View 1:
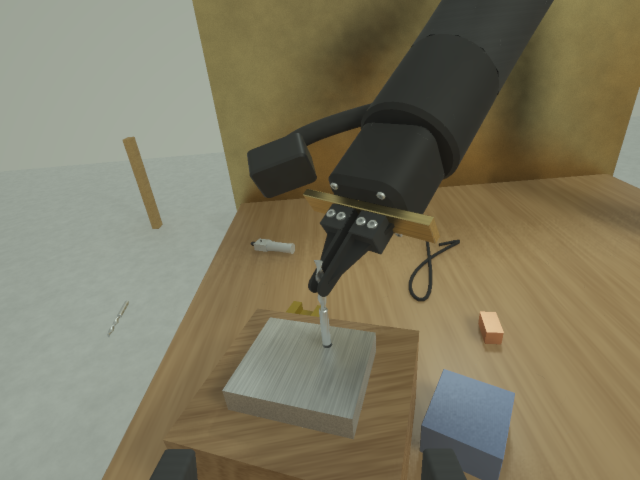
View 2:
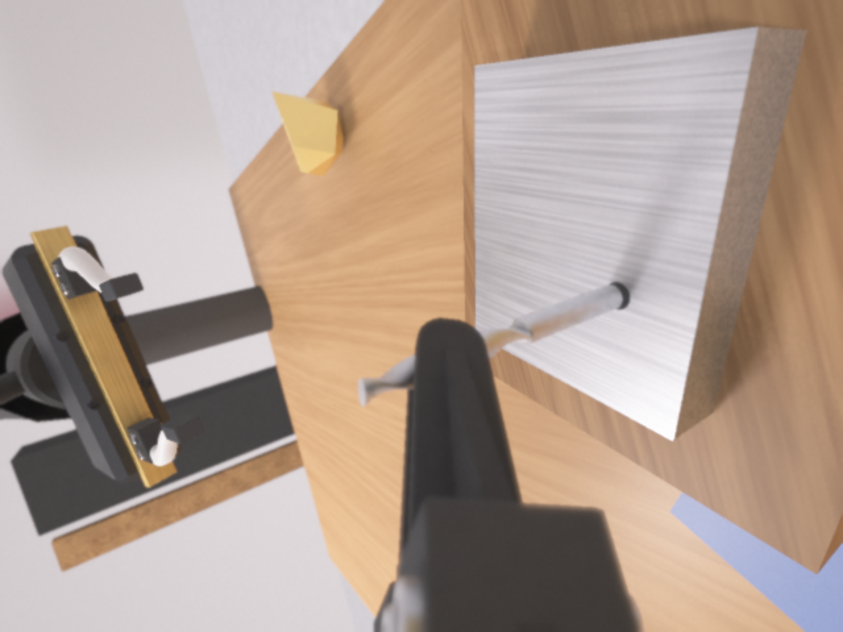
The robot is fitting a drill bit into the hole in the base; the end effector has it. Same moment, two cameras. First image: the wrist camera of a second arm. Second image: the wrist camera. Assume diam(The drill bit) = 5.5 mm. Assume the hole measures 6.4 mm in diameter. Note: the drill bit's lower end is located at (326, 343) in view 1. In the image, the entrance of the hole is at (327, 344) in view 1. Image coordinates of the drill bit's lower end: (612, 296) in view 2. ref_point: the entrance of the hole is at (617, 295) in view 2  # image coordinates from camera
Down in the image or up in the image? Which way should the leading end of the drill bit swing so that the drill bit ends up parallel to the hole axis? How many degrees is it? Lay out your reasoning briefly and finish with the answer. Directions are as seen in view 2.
Leading end at (612, 296)
50 mm back along its center line: (422, 369)
If it were straight, that would be at (422, 369)
The difference has a component of 0.2 px down in the image
At about 6.03 px/mm, that's 0.2 / 6.03 = 0.0 mm
Its rear end leans asin(0.0 / 50) = 0° that way
Answer: 0 degrees

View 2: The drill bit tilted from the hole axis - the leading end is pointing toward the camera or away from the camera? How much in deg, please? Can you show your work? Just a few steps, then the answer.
If it were straight, the drill bit would be seen about 39° from end-on
It's seen about 39° from end-on
Its rear end leans 39 - 39 = 0°
Answer: 0 degrees
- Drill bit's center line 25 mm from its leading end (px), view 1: (323, 312)
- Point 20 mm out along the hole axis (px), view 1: (324, 320)
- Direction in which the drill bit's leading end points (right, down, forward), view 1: [0.09, 0.88, 0.48]
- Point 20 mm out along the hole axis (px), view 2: (553, 320)
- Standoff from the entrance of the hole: 1.4 mm
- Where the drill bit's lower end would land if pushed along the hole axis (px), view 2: (616, 294)
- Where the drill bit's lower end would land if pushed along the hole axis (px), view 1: (327, 344)

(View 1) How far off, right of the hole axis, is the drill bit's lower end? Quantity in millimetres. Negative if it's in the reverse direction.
-0.2
